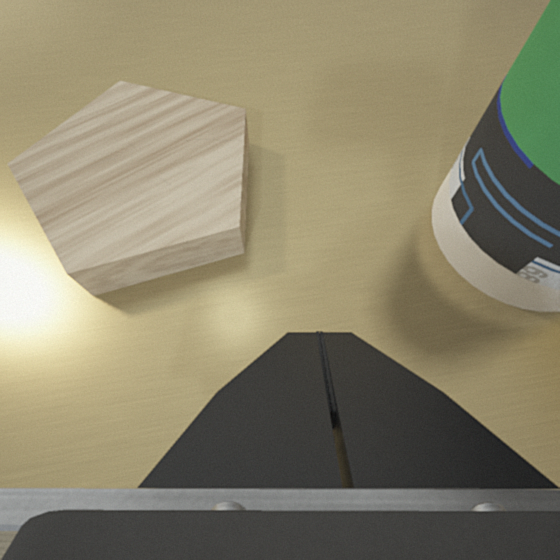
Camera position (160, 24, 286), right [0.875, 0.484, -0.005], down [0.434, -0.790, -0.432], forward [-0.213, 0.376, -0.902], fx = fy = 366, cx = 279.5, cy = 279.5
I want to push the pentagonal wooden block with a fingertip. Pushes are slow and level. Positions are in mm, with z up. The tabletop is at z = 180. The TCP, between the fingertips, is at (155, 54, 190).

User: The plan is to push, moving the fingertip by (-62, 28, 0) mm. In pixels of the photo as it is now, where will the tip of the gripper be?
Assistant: (191, 180)

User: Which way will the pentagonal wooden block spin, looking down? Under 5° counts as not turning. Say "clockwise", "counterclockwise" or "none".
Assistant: counterclockwise
